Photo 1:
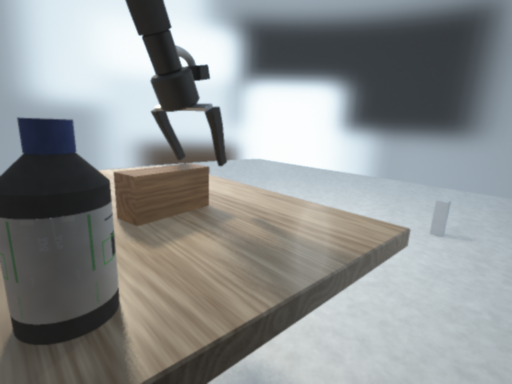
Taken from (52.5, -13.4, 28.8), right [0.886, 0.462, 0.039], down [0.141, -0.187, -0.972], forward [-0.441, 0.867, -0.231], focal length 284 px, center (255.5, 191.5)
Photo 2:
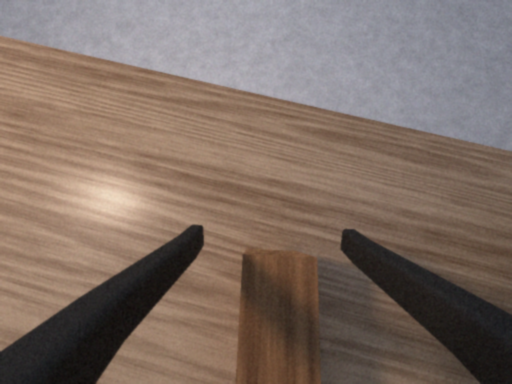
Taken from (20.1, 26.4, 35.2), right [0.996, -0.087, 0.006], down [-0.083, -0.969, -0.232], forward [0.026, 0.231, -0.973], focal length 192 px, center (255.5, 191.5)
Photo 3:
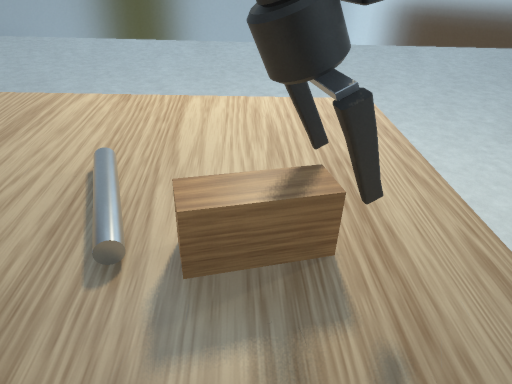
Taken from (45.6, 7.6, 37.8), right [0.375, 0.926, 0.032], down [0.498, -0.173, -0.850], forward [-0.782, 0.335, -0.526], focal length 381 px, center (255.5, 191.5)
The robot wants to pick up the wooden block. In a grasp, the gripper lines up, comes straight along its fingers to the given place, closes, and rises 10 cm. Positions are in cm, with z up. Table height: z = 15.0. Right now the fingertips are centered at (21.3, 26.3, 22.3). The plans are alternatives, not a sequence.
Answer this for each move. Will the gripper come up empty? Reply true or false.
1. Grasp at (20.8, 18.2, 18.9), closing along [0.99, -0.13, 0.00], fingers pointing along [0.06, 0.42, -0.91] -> false
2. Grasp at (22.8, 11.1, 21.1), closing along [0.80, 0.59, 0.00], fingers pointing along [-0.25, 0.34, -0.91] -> true
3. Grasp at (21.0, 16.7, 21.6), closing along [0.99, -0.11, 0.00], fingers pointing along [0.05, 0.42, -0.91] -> false
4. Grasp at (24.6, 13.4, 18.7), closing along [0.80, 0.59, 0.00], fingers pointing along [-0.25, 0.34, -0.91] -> true
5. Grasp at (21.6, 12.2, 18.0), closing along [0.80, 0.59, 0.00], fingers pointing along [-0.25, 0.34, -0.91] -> true
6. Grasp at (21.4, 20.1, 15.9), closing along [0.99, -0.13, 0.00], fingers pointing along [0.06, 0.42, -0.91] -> false
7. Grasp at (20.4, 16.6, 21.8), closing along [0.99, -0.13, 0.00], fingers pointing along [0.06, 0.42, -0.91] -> false
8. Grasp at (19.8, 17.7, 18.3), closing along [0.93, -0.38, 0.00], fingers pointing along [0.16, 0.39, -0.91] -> false
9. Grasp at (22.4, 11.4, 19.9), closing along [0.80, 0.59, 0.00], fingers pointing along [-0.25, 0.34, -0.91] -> true
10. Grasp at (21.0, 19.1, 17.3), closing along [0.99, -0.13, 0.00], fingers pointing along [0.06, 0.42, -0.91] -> false
